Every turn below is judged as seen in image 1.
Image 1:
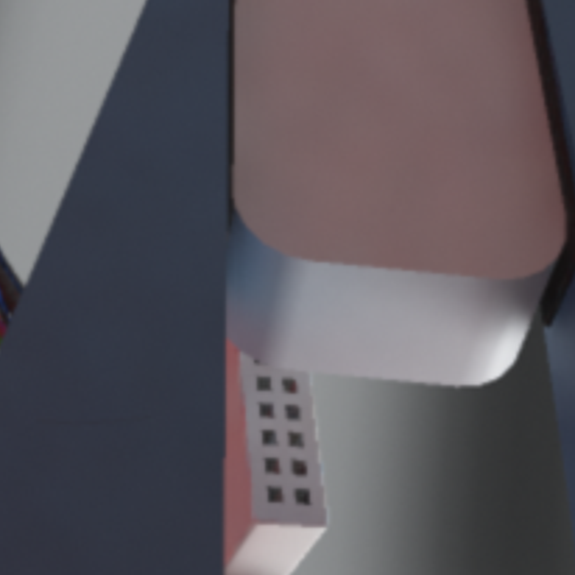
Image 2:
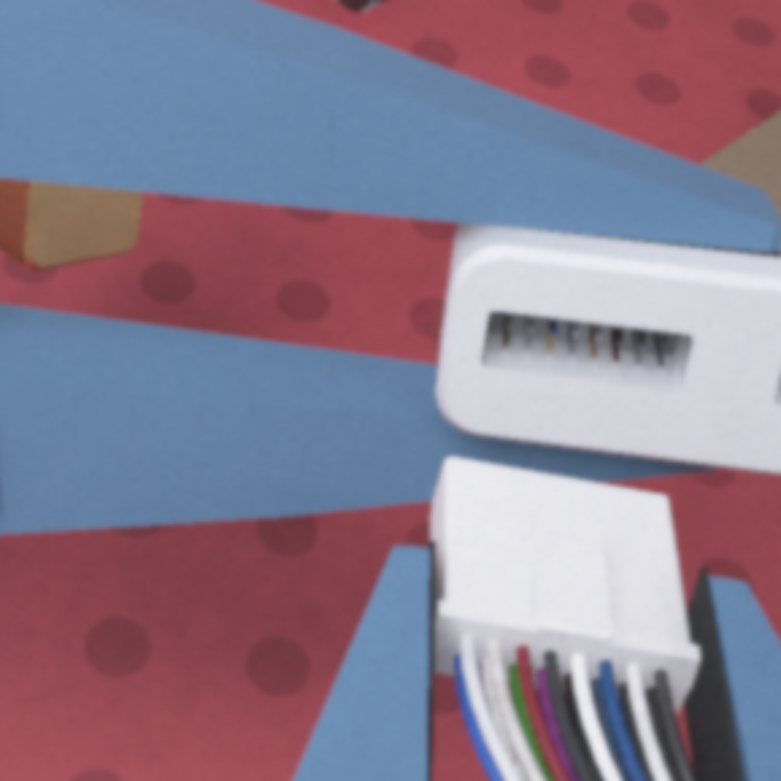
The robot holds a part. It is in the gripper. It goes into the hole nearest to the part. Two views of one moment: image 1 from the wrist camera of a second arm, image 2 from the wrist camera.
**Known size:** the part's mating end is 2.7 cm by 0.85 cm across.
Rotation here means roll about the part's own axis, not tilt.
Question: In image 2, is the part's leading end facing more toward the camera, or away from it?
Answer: Away
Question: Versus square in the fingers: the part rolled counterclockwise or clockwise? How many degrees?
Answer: Counterclockwise, 6°
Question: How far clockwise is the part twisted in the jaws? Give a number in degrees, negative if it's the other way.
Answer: -6
